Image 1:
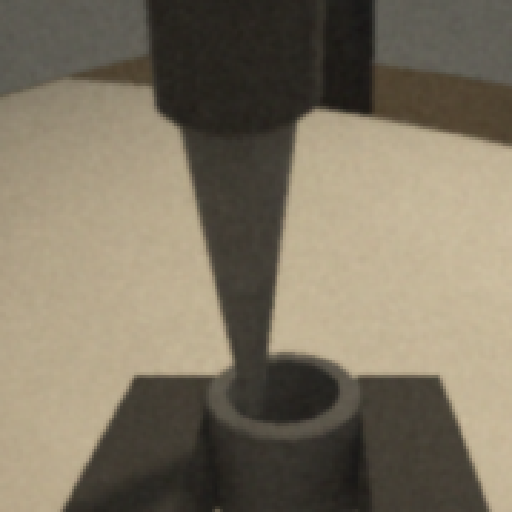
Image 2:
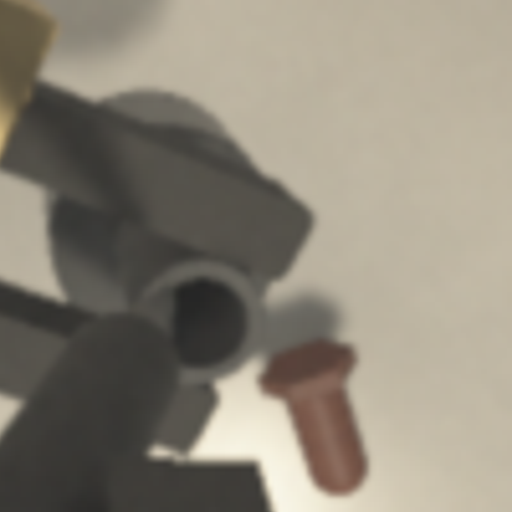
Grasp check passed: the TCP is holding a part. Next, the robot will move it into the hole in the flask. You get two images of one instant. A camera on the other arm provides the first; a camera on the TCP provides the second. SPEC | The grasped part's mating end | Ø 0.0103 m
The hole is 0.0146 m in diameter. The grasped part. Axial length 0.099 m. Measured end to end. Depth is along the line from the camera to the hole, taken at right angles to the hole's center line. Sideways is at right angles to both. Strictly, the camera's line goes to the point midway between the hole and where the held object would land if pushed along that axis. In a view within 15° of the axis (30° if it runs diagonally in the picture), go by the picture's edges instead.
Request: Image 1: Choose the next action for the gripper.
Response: Swing the part's back end 15.0° to the far side, pivoting on its tip. Move the part 3.8 mm right and 7.2 mm to the far side. Then guide it straight in.
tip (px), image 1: (253, 409)
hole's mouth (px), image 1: (283, 390)
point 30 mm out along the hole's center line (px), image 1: (277, 161)
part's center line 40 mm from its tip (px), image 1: (237, 93)
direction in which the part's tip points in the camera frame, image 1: [-0.03, 0.68, 0.73]
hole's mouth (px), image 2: (201, 323)
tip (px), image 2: (167, 290)
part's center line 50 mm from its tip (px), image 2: (107, 395)
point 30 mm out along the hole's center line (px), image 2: (233, 403)
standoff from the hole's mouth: 2.3 mm
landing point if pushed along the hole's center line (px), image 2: (165, 285)
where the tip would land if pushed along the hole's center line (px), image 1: (253, 424)
